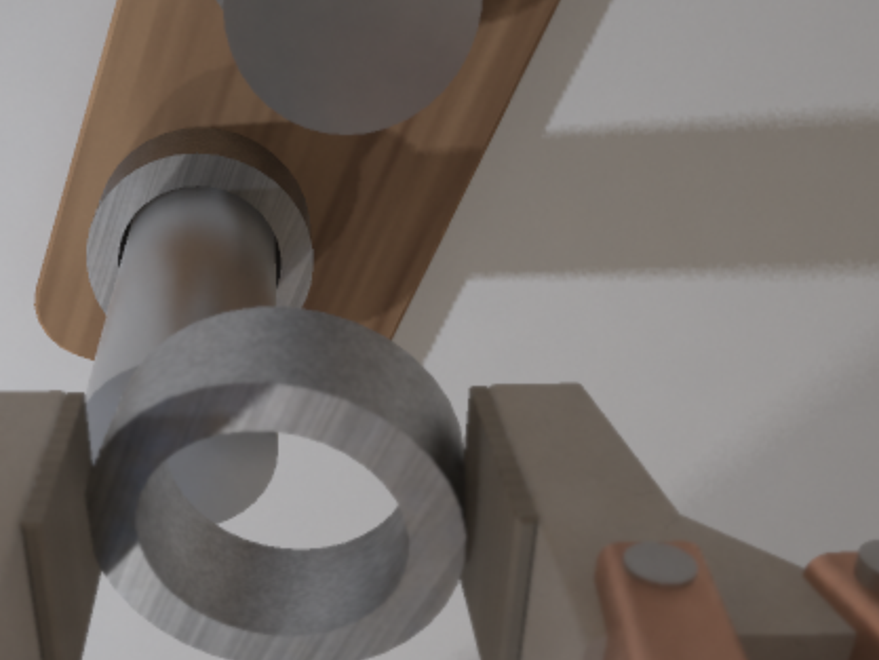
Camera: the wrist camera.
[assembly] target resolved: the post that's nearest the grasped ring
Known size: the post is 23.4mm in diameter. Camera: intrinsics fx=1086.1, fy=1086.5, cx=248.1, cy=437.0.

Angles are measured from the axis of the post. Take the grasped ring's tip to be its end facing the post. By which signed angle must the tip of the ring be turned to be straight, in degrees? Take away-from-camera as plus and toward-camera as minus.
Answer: +5°
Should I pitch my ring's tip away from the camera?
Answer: Yes.
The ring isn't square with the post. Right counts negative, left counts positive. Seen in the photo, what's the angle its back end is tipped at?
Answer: 8°
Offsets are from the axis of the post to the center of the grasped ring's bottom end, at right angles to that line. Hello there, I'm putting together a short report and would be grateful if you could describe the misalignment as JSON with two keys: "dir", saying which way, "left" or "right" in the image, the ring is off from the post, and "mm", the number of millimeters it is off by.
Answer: {"dir": "right", "mm": 11.9}
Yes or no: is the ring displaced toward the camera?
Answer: Yes
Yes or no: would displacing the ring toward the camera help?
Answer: No
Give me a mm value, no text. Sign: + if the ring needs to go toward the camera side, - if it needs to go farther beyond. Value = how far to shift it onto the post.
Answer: -8.9
